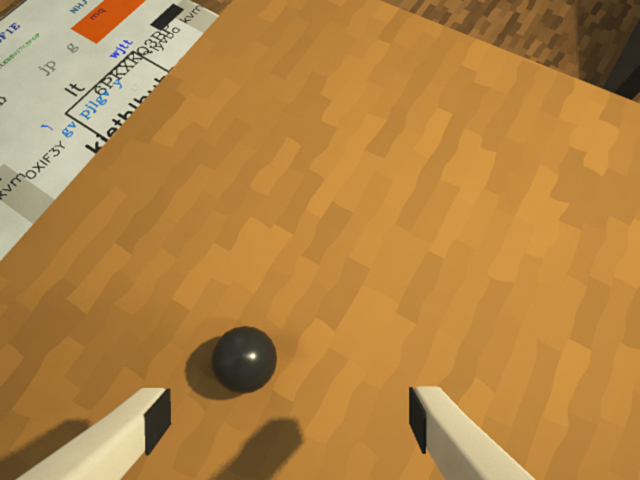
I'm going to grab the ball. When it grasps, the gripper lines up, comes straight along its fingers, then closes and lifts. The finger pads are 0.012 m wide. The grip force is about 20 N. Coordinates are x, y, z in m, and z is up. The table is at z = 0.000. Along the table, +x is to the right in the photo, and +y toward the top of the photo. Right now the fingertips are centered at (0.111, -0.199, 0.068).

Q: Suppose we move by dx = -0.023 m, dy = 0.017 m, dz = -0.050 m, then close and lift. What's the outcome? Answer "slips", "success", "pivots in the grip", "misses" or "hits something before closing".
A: success

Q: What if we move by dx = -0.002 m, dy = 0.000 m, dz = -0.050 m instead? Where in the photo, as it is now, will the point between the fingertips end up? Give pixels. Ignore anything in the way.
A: (292, 407)

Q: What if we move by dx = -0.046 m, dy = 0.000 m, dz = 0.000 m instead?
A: (150, 405)

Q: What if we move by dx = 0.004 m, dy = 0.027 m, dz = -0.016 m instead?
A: (304, 331)
